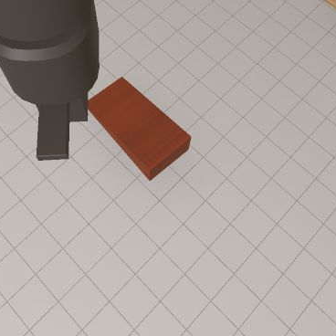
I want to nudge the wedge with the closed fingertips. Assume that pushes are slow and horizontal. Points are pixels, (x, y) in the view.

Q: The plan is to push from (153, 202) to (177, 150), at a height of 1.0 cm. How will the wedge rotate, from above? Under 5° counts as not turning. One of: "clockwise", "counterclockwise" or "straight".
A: counterclockwise
